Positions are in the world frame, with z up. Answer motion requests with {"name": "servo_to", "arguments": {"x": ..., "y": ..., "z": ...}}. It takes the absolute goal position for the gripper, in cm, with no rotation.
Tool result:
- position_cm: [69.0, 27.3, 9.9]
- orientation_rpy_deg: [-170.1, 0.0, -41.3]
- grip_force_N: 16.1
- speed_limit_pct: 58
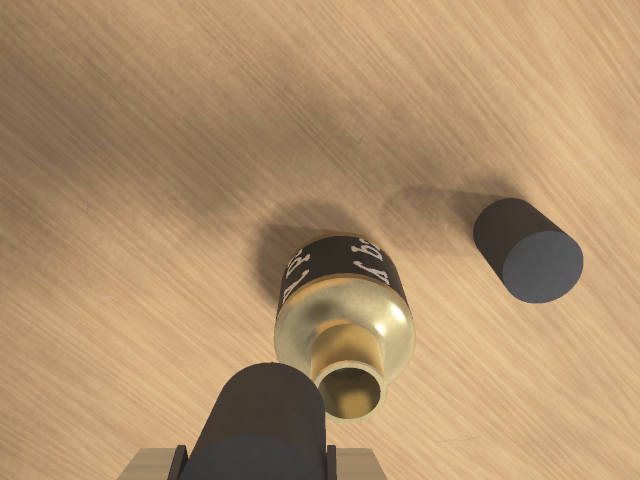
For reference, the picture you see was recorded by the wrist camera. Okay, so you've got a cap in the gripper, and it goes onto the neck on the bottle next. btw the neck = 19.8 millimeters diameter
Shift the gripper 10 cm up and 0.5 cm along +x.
{"name": "servo_to", "arguments": {"x": 69.5, "y": 27.3, "z": 19.9}}
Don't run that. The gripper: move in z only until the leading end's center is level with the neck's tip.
{"name": "servo_to", "arguments": {"x": 69.0, "y": 27.3, "z": 7.9}}
